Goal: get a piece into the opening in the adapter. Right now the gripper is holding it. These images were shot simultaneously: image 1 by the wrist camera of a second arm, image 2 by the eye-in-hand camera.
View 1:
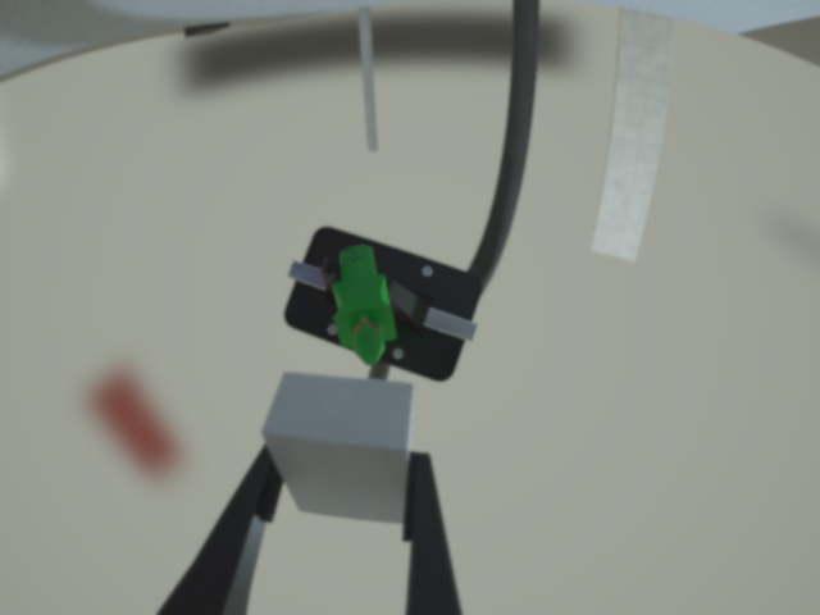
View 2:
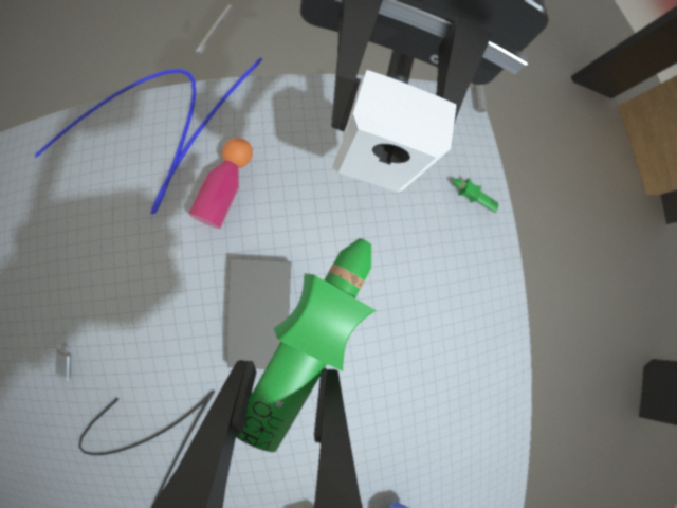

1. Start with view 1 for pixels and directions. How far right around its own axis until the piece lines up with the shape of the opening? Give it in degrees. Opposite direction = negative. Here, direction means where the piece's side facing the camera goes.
7
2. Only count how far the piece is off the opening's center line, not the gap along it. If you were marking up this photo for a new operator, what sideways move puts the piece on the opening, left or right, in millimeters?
Right, 1 mm
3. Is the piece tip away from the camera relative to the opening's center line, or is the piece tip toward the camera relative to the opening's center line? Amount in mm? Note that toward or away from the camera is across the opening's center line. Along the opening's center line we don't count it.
4 mm toward
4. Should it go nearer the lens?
No
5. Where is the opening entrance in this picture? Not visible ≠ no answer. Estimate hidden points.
[358, 441]
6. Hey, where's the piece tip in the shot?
[370, 361]
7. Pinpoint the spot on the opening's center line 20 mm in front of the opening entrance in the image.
[370, 378]
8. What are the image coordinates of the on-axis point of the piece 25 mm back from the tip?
[362, 302]
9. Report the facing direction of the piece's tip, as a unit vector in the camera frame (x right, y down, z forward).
[0.17, 0.62, -0.77]
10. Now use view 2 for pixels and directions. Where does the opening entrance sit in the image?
[391, 153]
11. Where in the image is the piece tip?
[365, 241]
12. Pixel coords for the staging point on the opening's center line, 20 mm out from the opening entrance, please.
[372, 229]
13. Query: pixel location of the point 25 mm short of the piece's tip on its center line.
[314, 335]
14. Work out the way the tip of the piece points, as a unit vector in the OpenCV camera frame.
[0.48, -0.86, 0.17]
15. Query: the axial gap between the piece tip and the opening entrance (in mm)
22
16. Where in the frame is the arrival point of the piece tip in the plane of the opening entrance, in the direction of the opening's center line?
[385, 159]
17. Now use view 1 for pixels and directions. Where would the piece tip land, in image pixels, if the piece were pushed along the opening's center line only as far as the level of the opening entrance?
[356, 432]
